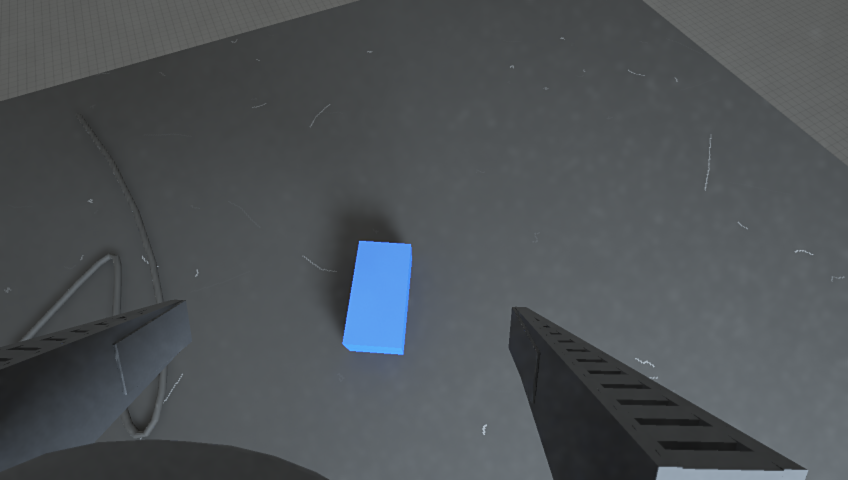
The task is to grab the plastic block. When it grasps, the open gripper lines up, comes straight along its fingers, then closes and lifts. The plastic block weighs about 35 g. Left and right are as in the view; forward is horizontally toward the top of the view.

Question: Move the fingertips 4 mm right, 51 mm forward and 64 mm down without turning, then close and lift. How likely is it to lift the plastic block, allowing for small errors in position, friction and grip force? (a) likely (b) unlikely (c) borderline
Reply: c

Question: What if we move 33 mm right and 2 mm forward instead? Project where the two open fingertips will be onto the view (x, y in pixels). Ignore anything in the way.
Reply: [287, 314] and [605, 321]

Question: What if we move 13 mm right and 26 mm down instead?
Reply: [259, 336] and [527, 342]

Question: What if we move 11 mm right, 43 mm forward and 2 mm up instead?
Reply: [246, 209] and [528, 214]

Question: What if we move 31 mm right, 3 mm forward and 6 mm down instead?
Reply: [288, 316] and [592, 323]

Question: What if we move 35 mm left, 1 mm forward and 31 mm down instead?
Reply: [149, 336] and [409, 341]

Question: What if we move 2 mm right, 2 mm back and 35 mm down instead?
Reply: [241, 345] and [497, 350]

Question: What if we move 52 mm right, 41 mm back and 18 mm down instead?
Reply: [341, 456] and [665, 463]

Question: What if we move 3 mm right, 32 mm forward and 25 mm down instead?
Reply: [250, 261] and [496, 266]
